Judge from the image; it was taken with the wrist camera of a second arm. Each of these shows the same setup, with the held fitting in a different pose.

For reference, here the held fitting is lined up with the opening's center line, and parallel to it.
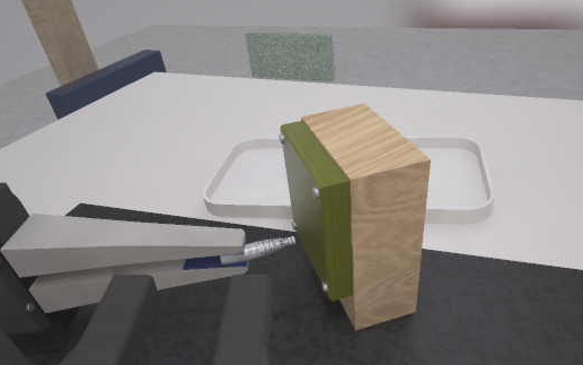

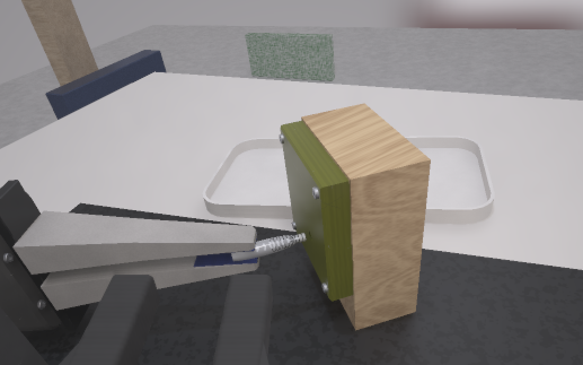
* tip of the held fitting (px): (304, 236)

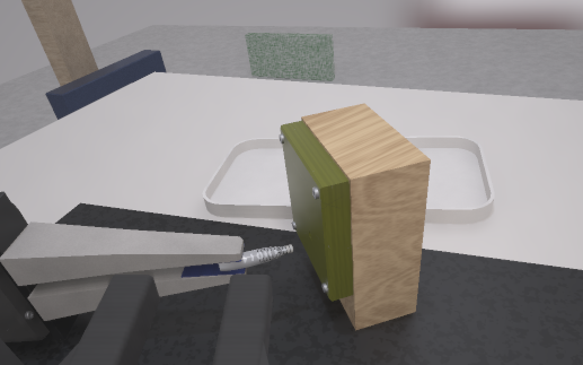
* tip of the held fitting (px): (292, 248)

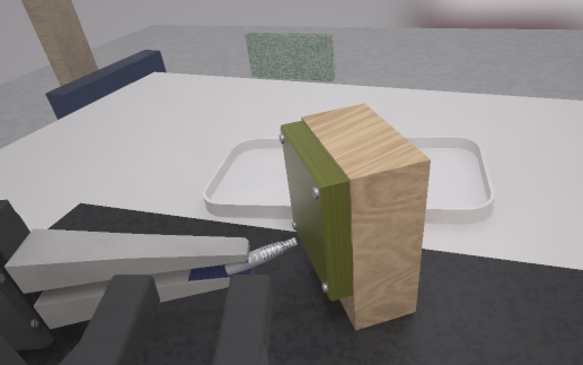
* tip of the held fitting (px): (296, 241)

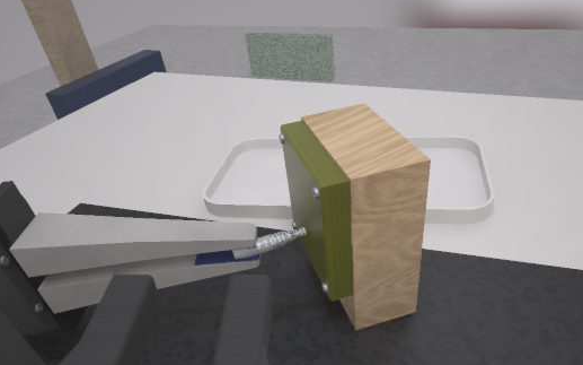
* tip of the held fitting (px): (305, 231)

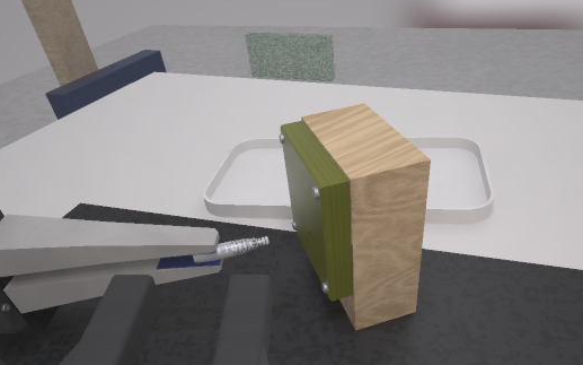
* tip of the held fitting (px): (268, 240)

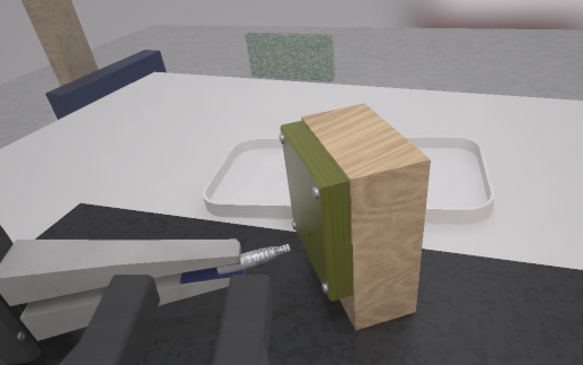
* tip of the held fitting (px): (289, 247)

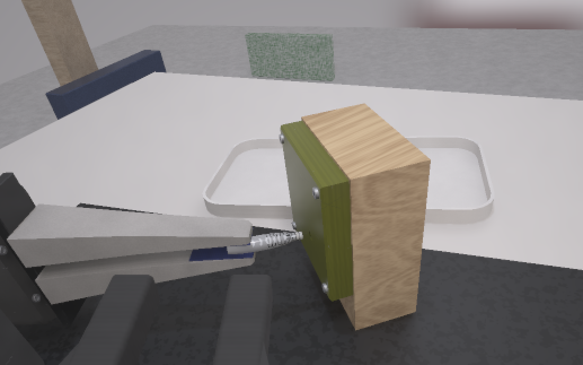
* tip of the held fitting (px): (301, 235)
